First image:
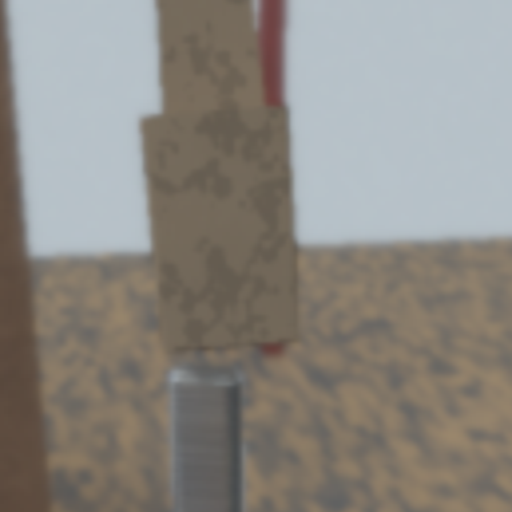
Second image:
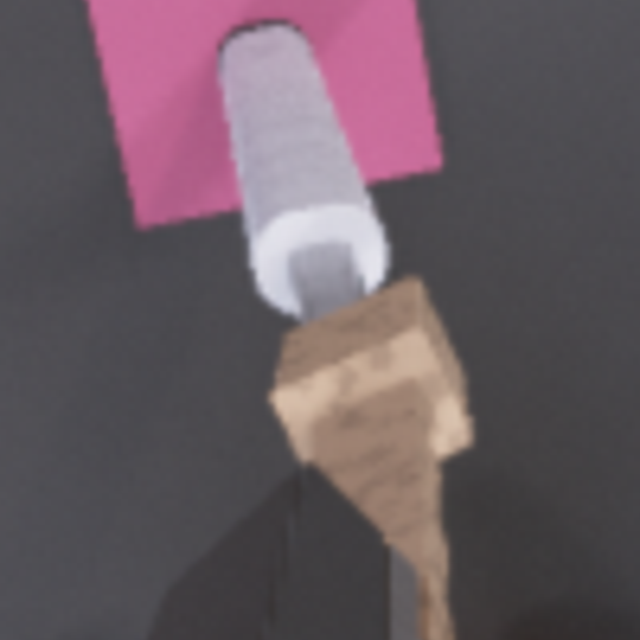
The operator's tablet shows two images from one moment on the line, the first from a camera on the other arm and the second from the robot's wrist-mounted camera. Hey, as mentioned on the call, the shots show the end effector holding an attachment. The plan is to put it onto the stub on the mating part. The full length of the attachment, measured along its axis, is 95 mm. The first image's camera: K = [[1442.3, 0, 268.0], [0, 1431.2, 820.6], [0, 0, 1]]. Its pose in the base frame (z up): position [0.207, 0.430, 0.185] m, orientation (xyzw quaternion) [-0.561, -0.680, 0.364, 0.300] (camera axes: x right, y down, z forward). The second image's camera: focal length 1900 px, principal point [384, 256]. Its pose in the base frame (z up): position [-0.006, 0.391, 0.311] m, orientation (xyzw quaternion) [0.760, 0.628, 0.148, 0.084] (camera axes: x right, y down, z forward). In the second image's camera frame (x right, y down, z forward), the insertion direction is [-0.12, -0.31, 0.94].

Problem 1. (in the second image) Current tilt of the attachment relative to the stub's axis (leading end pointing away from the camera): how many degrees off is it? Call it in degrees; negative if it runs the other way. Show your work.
If it were straight, the attachment would be seen about 22° from end-on
It's seen about 14° from end-on
Its tail end leans 22 - 14 = 8° towards the camera, so its leading end points away from the camera
Answer: 8

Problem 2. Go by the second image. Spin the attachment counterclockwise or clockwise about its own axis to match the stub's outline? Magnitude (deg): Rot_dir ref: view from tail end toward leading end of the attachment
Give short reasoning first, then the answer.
Across its leading end, its midline runs from [306, 384] to [440, 325]
Matched to the stub, that would run from [301, 368] to [446, 342]
So it's rolled about 14° counterclockwise
Answer: 14 degrees clockwise

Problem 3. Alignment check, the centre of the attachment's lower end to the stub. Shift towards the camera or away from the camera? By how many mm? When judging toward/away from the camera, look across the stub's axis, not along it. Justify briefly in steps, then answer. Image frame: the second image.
The second image: leading end at [373, 355], stub at [351, 368]
The first image: leading end at [230, 342], stub at [205, 368]
Let g be the gap along the axis, d the offset away from the second image's camera, and s the offset to the right in the second image
s ≈ 2.4 mm
In the second image it looks -0.6 mm out along the axis: 0.38 g + 0.92 d - 0.02 s = -0.6
In the first image it looks 2.5 mm out along the axis: 0.96 g - 0.28 d - 0.04 s = 2.5
Solving: g = 2.3 mm, d = -1.5 mm
Answer: 1.5 mm away

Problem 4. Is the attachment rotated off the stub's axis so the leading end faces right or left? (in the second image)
Right
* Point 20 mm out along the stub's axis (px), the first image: [200, 153]
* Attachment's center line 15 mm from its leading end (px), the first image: [218, 180]
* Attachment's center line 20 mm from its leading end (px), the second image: [372, 414]
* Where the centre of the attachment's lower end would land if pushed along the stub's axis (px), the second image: [370, 346]
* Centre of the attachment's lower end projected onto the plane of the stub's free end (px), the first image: [230, 364]

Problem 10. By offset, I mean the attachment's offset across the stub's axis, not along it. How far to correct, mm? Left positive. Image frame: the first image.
2.5 mm

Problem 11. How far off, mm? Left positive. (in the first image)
-2.5 mm

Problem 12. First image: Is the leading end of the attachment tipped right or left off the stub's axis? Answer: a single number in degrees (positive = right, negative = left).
4

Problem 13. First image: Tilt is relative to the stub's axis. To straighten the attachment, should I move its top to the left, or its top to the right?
Top to the right
